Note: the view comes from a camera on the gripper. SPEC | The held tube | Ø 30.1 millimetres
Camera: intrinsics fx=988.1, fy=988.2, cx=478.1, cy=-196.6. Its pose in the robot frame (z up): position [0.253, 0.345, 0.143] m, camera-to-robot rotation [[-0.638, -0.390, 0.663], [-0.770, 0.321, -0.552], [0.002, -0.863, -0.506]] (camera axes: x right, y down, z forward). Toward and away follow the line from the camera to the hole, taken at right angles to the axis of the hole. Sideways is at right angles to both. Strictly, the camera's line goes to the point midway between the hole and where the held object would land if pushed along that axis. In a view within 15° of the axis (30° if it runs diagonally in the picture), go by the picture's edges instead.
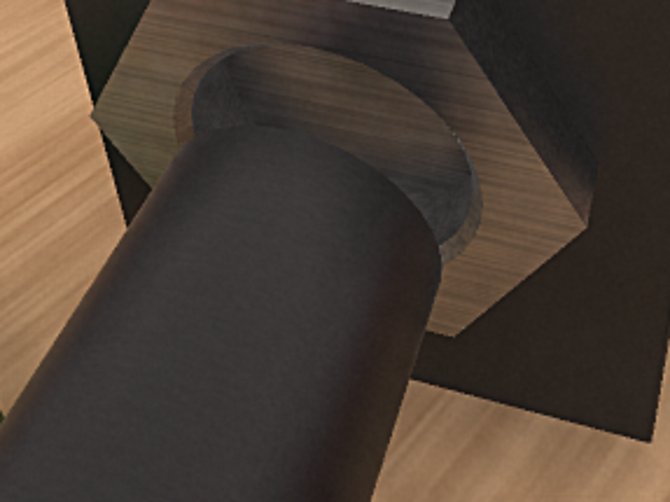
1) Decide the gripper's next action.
It's lined up and straight, so slide it straight in.

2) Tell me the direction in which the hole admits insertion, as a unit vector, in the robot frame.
[0.58, -0.81, 0.00]

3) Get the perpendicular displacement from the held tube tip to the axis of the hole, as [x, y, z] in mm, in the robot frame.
[0.5, 0.3, 0.4]
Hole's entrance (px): [323, 168]
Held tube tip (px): [300, 232]
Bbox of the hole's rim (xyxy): [185, 55, 468, 269]
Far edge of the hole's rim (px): [287, 246]
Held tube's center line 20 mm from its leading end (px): [206, 432]
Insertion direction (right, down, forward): [0.25, -0.49, 0.84]
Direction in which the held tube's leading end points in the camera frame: [0.25, -0.49, 0.84]
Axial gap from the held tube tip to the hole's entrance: 7.6 mm
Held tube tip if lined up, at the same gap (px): [295, 228]
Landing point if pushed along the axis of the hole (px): [329, 172]
